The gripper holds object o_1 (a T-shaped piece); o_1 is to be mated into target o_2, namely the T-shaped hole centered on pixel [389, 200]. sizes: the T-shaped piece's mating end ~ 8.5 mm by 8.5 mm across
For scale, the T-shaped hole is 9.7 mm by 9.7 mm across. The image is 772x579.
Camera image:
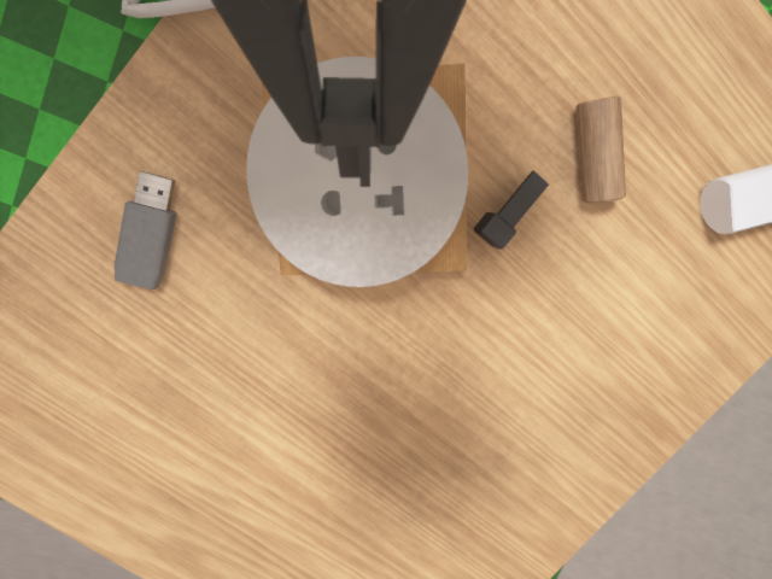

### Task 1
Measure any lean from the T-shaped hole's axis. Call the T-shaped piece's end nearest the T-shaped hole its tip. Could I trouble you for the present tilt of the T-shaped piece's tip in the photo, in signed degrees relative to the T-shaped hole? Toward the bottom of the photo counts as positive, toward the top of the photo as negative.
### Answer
+29°
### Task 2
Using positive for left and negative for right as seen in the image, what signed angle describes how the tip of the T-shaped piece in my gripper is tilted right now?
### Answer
6°
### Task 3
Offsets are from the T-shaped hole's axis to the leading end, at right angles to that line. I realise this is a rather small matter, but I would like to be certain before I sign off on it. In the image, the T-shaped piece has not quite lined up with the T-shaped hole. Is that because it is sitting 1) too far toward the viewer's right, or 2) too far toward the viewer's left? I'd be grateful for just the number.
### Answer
2
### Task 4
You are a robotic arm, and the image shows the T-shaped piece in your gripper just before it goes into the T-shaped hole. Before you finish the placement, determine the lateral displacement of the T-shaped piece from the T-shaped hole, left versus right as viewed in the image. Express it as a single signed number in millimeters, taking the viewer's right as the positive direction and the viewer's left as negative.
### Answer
-6.4 mm
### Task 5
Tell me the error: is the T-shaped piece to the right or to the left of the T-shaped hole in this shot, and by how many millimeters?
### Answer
To the left, 6.4 millimeters
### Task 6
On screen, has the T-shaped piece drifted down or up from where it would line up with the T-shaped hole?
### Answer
Up
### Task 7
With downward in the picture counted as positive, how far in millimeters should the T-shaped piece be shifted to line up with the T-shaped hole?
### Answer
+9.4 mm
